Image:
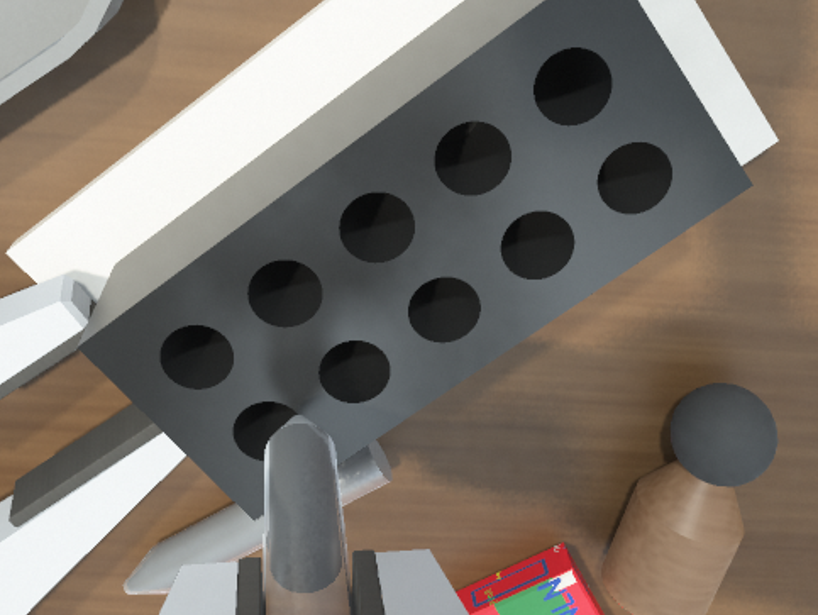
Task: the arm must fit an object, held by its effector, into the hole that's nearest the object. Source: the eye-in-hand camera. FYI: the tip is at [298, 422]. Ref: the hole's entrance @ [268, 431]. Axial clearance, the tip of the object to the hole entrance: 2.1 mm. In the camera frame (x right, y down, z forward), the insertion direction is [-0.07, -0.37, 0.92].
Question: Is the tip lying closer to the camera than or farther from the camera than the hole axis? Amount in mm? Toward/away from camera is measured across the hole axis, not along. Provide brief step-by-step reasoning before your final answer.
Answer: Tip at [298, 422], hole at [268, 431]
Gap along the axis ≈ 2.1 mm
Pushed straight in, it lands at [298, 414]
Its miss has a component of 18.3 px closer to the camera
Scale that way ≈ 5.84 px/mm
Offset = 18.3 / 5.84 = 3.1 mm
=> 3.1 mm closer
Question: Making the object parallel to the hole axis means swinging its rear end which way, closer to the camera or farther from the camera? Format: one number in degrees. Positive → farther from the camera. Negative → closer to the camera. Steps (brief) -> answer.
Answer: Tip at [298, 422]
30 mm back along its center line: [305, 554]
If it were straight, that would be at [296, 566]
The difference has a component of 11.7 px closer to the camera
At about 6.97 px/mm, that's 11.7 / 6.97 = 1.7 mm
Its rear end leans asin(1.7 / 30) = 3° that way, so its tip points farther from the camera
=> 3
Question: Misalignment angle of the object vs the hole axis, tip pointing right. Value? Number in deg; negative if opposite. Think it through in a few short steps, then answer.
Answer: Tip at [298, 422]
30 mm back along its center line: [305, 554]
If it were straight, that would be at [296, 566]
The difference has a component of 8.7 px right
At about 8.7 px/mm, that's 8.7 / 8.7 = 1.0 mm
Its rear end leans asin(1.0 / 30) = 2° that way, so its tip points left
=> -2
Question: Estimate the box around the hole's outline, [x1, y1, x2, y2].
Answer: [232, 401, 303, 461]
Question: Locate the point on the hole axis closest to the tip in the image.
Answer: [267, 440]
